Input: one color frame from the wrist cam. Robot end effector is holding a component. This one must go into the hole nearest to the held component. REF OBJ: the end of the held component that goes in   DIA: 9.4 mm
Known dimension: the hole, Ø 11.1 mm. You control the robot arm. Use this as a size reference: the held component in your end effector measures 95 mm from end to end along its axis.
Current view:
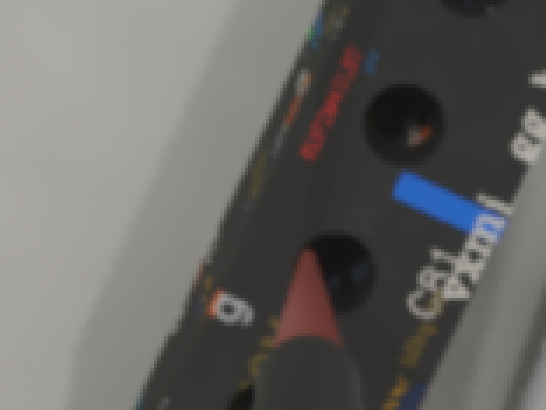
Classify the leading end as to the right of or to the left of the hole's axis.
Left
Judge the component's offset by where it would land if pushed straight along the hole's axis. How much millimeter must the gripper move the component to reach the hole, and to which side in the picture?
4 mm to the right
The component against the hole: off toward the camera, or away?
toward the camera
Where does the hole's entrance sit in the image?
(335, 273)
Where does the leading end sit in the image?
(307, 257)
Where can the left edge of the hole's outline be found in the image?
(293, 274)
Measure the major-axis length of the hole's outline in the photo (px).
83
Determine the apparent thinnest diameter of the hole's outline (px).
82
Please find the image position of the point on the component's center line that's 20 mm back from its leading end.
(307, 321)
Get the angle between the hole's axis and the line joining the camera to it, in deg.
22
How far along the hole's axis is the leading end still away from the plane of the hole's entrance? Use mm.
0 mm
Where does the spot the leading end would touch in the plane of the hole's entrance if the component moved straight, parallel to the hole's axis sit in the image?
(307, 256)
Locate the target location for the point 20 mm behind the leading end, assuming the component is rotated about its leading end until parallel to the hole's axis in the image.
(307, 321)
